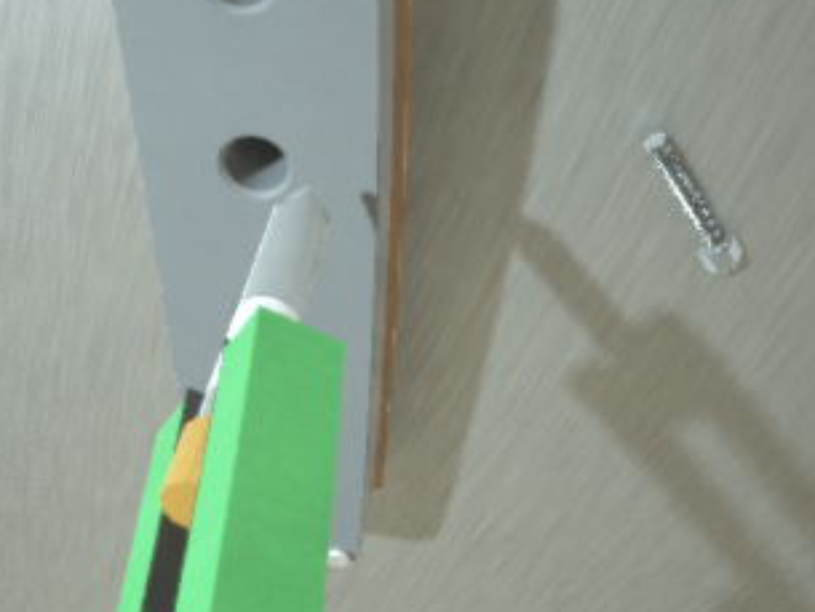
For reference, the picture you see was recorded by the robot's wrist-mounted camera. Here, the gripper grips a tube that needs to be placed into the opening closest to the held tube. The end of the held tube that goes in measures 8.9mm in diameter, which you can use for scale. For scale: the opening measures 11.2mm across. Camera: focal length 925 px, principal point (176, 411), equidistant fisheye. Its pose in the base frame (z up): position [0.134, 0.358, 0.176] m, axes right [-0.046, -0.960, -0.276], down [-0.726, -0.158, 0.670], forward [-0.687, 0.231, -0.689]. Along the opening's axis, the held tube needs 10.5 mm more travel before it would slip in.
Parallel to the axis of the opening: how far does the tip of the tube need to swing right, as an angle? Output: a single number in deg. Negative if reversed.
-1
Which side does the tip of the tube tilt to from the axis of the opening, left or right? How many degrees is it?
right, 1°
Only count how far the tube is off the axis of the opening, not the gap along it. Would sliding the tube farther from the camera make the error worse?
No
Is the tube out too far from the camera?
No
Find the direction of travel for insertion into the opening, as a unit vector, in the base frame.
[0.09, 0.00, -1.00]
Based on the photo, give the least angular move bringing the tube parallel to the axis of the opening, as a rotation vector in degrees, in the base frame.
[1, 2, 0]
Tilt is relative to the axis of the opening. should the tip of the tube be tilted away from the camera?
yes
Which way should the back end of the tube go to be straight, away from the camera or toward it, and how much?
Toward the camera, 2 degrees.
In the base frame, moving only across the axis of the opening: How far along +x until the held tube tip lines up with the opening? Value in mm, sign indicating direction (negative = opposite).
-3.8
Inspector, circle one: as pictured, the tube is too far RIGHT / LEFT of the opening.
Right
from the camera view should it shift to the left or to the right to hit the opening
to the left
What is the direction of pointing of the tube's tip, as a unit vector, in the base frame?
[0.12, -0.02, -0.99]
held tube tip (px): (310, 190)
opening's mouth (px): (254, 167)
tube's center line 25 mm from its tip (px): (276, 295)
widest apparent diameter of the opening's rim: 66 px
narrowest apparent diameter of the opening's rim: 53 px
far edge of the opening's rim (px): (247, 192)
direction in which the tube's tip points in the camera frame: [0.29, -0.75, 0.60]
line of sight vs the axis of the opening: 35°
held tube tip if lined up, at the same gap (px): (241, 202)
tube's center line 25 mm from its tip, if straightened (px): (280, 292)
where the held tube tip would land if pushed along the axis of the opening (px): (320, 156)
